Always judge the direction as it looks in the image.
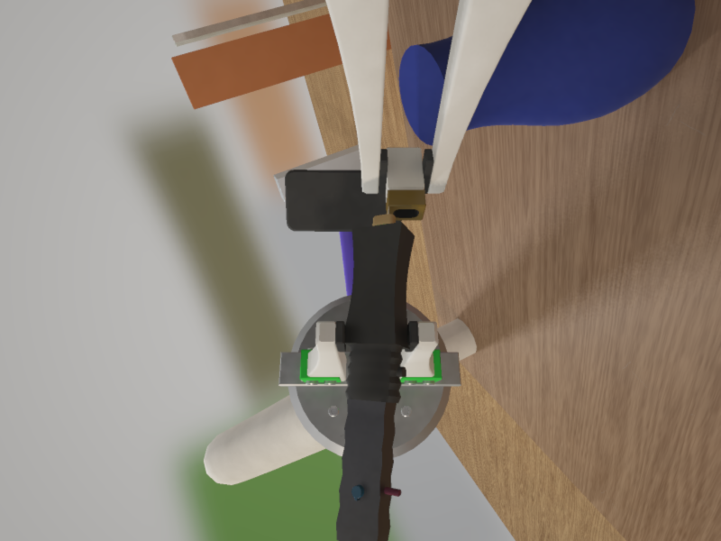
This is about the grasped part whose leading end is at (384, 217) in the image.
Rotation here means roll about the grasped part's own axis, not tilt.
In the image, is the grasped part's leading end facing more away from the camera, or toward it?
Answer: away
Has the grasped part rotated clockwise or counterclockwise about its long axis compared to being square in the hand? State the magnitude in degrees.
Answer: counterclockwise, 28.0 degrees
